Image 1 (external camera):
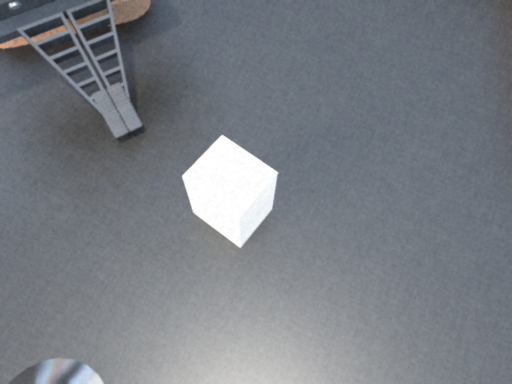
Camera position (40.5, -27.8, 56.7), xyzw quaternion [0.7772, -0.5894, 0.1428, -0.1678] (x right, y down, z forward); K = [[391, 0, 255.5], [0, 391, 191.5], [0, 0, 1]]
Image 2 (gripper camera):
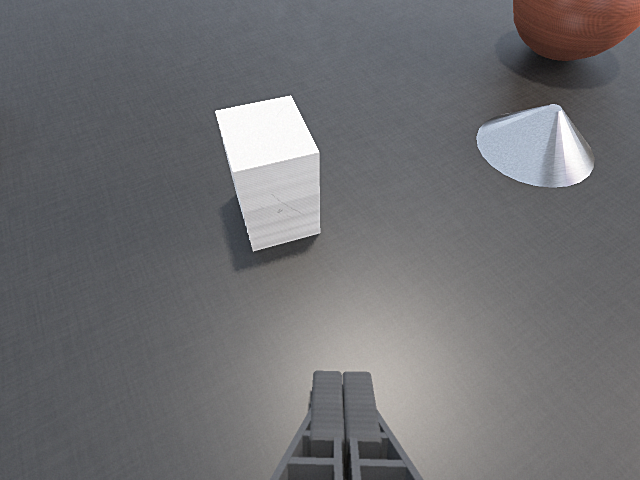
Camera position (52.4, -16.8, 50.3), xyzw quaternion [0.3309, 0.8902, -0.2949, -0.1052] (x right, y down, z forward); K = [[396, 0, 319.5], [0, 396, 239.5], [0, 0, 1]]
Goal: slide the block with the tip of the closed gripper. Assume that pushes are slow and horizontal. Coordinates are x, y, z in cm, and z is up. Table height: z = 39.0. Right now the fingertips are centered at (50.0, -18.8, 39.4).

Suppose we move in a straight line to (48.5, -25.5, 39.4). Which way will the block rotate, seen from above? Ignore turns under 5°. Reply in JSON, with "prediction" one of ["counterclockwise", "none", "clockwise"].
{"prediction": "clockwise"}
